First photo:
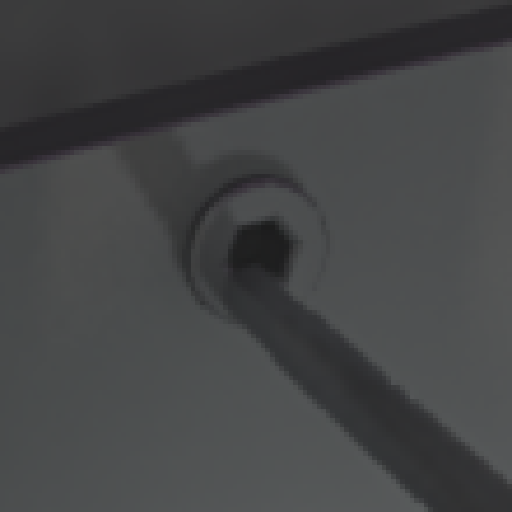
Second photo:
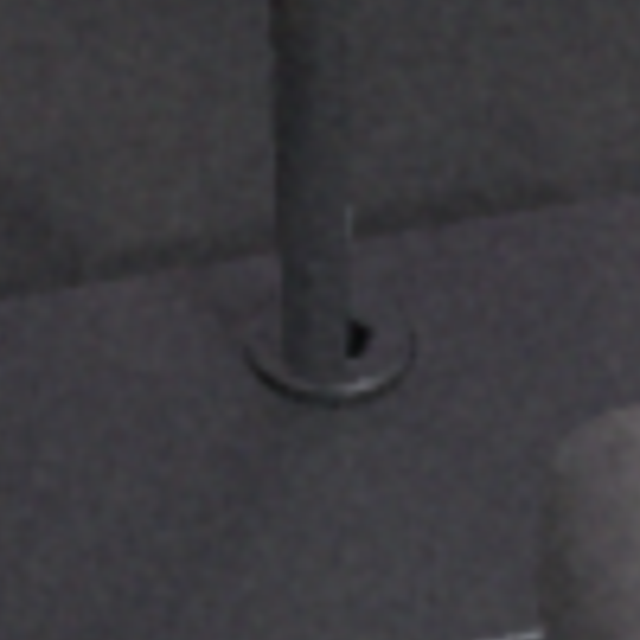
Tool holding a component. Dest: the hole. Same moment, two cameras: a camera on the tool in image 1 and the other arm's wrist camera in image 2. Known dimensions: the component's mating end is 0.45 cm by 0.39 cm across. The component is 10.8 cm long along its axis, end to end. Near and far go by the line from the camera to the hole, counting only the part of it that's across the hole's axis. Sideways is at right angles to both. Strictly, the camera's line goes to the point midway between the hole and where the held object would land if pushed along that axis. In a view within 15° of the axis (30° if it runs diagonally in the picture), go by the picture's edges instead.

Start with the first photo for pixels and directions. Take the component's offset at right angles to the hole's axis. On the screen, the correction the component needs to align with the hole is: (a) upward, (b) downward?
(a) upward
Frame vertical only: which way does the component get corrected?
Toward the top
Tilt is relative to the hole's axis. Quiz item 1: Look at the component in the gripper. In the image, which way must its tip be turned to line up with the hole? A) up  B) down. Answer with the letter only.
B
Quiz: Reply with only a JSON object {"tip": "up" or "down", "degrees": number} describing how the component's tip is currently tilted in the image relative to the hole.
{"tip": "up", "degrees": 2}
